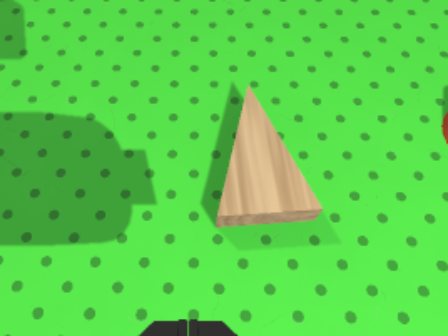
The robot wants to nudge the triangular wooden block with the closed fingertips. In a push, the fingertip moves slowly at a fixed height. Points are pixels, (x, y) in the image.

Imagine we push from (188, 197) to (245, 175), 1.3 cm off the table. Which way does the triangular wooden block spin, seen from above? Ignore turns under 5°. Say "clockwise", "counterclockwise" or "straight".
counterclockwise
